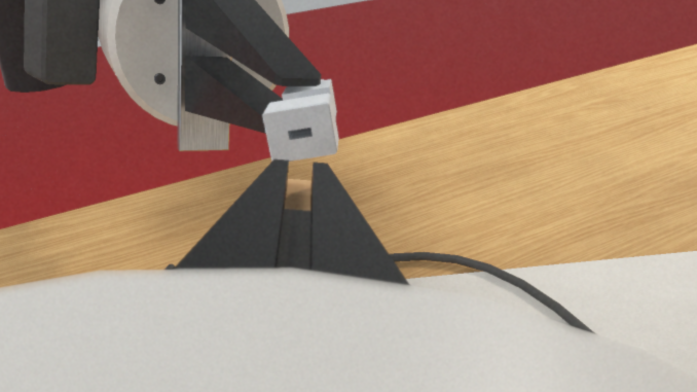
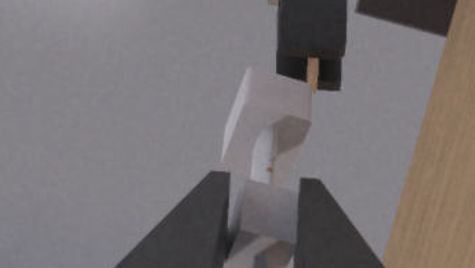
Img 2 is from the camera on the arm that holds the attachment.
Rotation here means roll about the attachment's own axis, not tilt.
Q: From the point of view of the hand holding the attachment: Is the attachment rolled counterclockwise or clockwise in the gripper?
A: clockwise
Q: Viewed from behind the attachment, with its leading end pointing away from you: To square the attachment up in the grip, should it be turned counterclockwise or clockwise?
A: counterclockwise
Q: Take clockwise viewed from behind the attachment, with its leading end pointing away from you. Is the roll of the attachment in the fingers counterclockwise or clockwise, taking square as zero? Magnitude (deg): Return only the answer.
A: 14.7 deg clockwise
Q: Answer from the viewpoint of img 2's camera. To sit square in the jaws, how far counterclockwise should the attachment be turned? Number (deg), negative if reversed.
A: 14.7
